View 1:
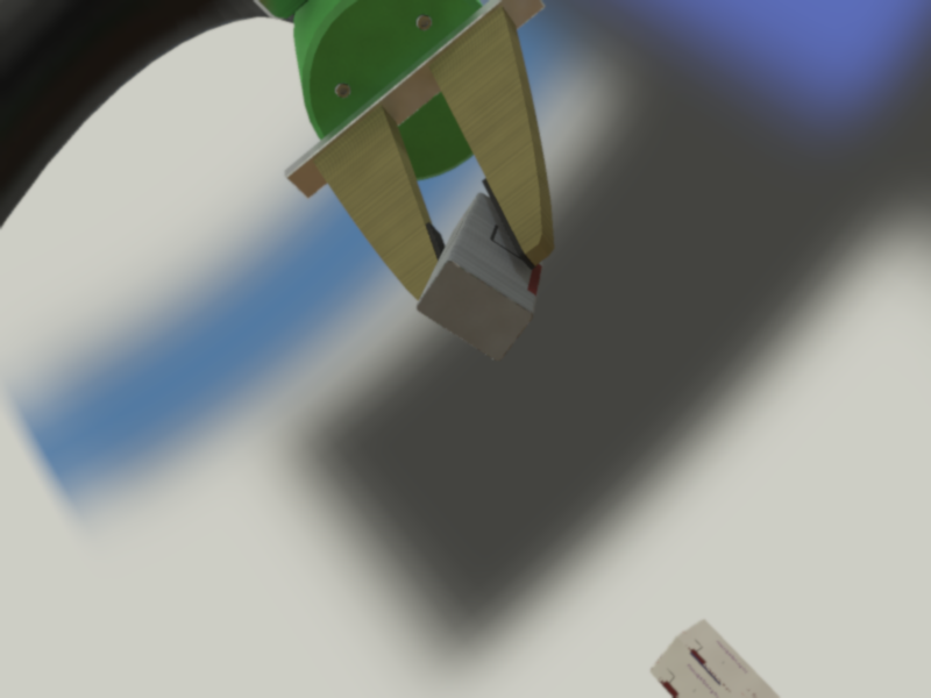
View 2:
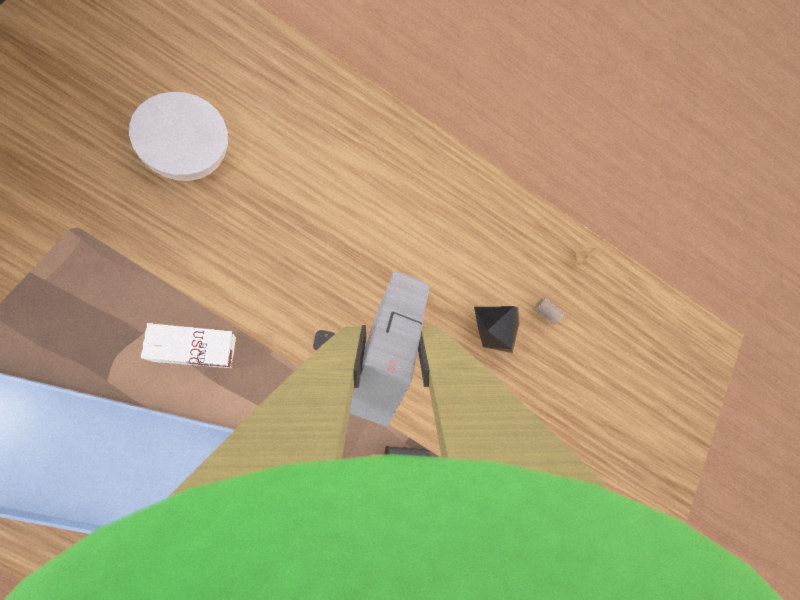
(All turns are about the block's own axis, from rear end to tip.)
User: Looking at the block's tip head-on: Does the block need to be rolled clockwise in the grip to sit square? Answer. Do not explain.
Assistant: Yes

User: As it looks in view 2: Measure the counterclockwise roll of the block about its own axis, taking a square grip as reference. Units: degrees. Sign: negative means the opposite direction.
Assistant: -20

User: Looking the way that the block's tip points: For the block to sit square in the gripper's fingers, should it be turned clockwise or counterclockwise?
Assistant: Counterclockwise
